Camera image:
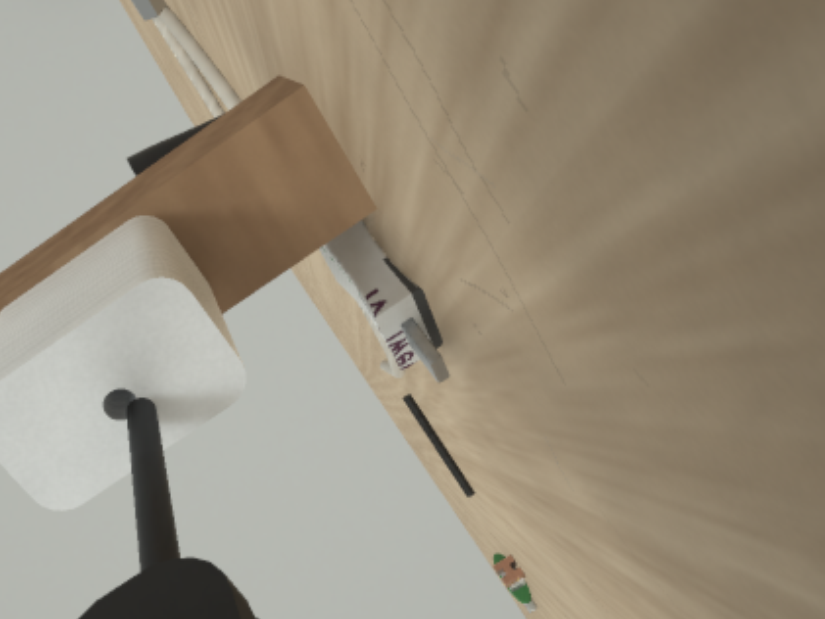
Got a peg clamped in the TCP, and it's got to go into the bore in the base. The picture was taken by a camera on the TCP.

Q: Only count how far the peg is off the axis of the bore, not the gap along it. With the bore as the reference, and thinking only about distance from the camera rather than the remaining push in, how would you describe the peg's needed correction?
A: Closer to the camera
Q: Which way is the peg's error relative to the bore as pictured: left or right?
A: Right
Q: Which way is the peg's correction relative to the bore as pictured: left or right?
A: Left
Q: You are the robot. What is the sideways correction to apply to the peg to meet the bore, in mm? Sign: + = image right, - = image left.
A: -3 mm
